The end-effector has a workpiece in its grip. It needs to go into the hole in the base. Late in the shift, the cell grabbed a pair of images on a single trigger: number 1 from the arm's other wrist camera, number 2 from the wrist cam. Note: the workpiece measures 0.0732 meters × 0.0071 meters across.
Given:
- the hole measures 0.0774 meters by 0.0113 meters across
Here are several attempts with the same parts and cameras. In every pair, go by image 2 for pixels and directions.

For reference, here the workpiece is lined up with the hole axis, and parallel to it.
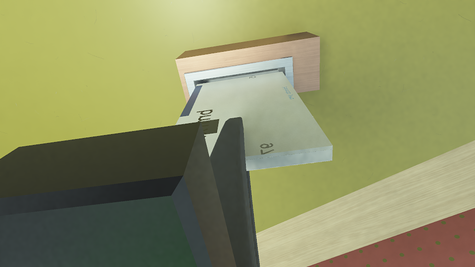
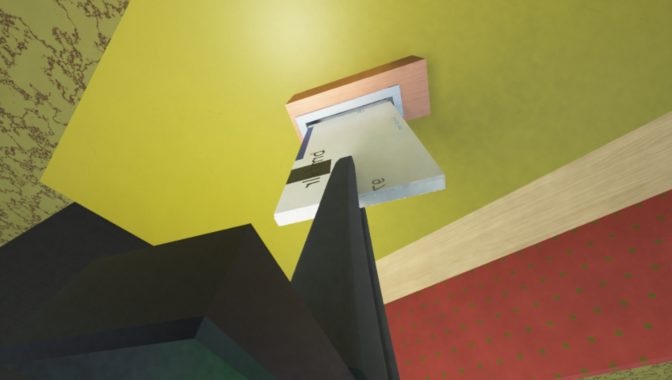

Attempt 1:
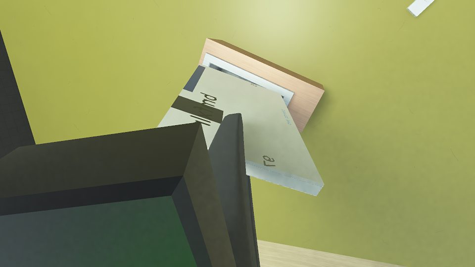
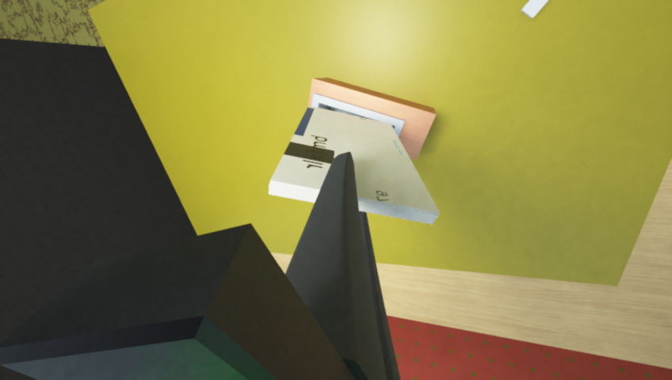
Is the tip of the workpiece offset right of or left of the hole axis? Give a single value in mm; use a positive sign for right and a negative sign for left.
1.7
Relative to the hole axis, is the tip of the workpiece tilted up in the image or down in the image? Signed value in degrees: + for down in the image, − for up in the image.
-7
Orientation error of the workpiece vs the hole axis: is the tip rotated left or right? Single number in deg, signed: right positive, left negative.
-17
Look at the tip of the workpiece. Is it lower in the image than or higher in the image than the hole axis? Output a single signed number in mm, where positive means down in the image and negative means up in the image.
-5.6

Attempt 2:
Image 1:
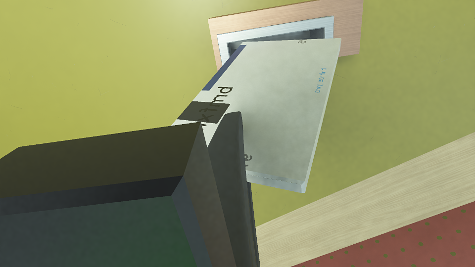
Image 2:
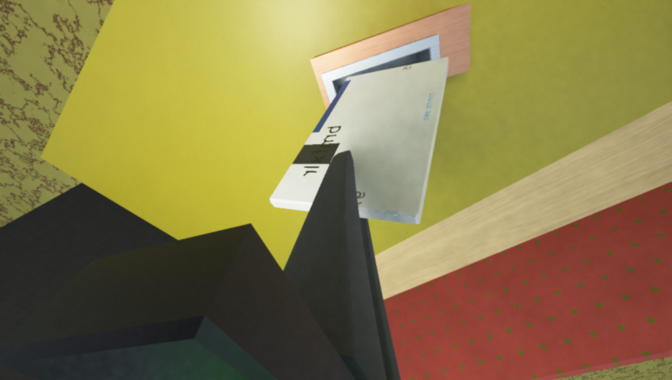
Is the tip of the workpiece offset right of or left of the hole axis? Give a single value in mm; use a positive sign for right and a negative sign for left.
7.2
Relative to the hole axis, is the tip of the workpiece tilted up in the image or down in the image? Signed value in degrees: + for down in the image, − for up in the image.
-20
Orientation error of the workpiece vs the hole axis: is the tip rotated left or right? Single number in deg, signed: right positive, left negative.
19
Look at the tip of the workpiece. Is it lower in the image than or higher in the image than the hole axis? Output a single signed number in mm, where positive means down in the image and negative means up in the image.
-2.3
